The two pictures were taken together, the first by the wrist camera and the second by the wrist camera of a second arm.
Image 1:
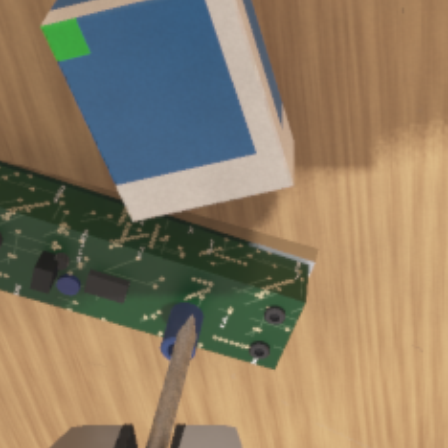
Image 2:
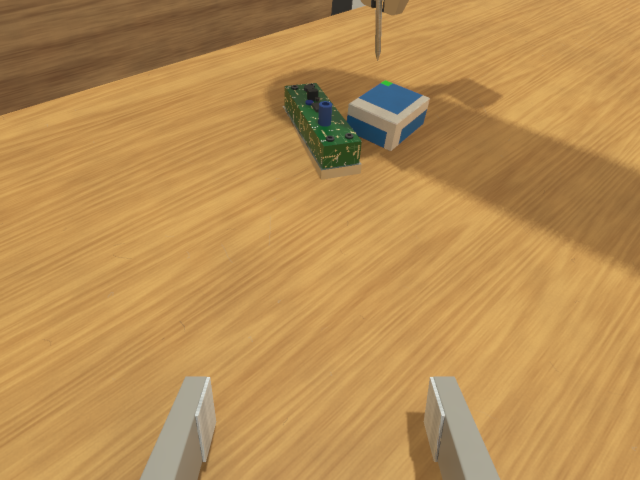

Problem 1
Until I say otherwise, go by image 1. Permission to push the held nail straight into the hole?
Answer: No. Tilt the held nail's rear end 7 deg nearer to the camera, pivoting on its leading end. Move the held nail 1 mm to the left and 30 mm further from the camera. Then guide it straight in.
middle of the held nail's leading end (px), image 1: x=192, y=315
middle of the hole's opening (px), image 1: x=177, y=351
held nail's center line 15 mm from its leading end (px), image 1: x=174, y=382
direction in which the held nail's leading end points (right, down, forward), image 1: [0.06, -0.68, 0.73]
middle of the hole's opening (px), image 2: x=325, y=103
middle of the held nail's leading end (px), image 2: x=377, y=60
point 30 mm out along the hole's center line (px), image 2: x=328, y=49
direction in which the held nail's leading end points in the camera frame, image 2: [0.06, 0.71, 0.70]
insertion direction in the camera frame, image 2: [-0.05, 0.74, 0.67]
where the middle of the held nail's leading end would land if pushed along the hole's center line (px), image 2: x=372, y=97
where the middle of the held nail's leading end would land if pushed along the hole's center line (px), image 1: x=210, y=245
